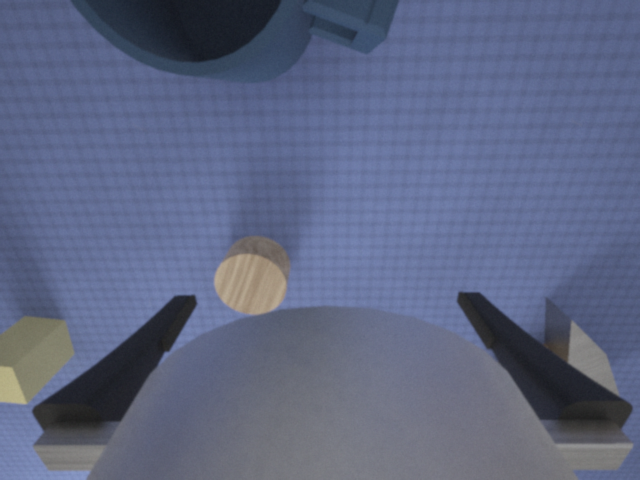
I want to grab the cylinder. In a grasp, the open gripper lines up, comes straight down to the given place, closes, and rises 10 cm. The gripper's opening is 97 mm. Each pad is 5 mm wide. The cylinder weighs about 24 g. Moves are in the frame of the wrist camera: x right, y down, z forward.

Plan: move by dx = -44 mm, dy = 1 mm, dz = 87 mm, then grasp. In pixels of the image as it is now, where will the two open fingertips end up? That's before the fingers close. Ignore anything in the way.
[182, 276] and [330, 274]

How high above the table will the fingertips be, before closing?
14 mm

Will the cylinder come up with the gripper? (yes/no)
yes
